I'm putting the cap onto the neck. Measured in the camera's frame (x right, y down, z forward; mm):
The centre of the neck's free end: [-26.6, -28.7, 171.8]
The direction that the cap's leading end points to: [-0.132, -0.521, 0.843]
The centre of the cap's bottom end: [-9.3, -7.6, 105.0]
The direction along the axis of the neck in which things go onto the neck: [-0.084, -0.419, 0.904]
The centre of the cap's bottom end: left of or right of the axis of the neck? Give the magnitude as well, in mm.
right, 11.5 mm
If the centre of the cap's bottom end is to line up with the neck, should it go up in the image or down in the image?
down
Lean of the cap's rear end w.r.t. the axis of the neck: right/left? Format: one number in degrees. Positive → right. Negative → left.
3
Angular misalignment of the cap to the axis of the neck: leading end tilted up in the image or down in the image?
up
